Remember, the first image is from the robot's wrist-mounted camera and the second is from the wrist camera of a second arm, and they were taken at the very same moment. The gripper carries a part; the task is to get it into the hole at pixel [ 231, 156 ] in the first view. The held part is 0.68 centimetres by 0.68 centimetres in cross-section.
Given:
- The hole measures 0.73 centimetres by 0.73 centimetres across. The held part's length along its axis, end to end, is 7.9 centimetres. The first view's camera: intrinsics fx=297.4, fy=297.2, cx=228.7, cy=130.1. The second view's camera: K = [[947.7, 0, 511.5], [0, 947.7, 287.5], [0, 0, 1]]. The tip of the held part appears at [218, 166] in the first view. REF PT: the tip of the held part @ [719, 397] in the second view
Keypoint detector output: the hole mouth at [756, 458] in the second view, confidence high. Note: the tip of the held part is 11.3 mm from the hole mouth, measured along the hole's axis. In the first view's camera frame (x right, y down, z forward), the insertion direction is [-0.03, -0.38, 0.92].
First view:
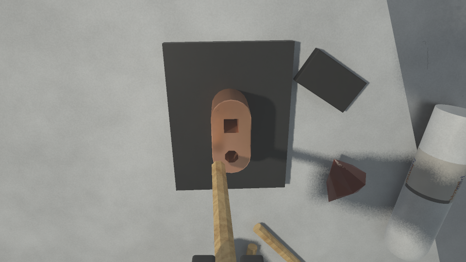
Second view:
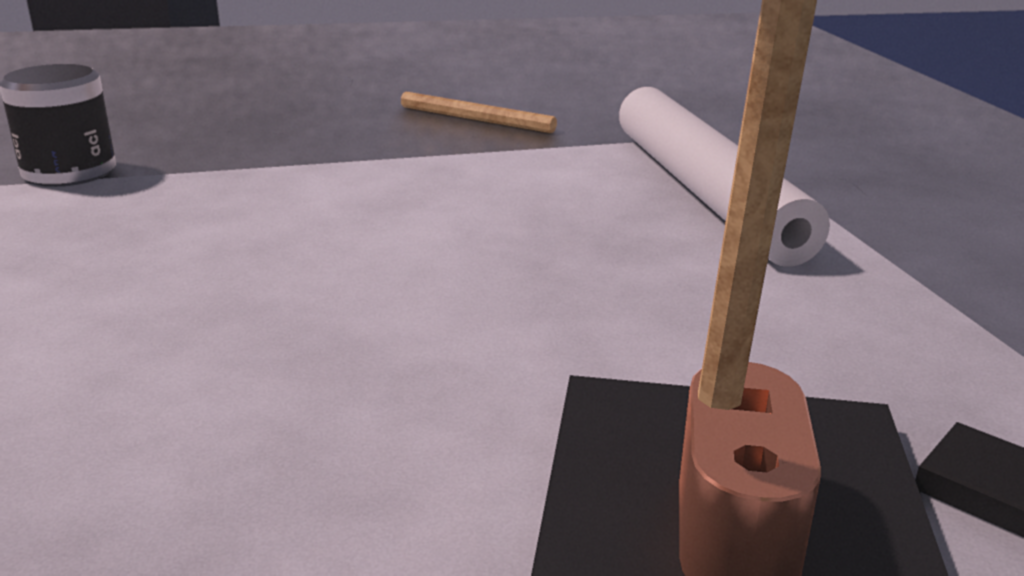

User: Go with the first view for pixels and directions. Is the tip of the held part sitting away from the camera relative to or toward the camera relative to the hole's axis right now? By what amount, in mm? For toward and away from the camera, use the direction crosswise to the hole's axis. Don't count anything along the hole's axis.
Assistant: 0.3 mm toward
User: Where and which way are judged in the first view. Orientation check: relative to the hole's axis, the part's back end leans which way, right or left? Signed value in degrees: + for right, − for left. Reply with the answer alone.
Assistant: 2
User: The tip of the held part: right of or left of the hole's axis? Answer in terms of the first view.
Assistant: Left
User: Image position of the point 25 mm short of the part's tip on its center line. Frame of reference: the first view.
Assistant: [220, 194]
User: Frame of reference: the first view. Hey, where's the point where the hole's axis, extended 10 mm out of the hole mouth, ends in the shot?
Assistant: [232, 165]
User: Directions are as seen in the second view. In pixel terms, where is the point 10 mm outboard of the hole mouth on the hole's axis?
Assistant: [763, 408]
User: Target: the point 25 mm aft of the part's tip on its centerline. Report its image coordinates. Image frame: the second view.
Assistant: [743, 260]
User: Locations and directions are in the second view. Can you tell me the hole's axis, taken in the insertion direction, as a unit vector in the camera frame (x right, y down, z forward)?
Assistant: [-0.01, 0.89, 0.45]
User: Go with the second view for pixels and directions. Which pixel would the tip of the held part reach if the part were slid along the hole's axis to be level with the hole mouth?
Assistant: [711, 453]
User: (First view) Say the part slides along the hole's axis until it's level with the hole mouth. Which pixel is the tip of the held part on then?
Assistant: [218, 156]
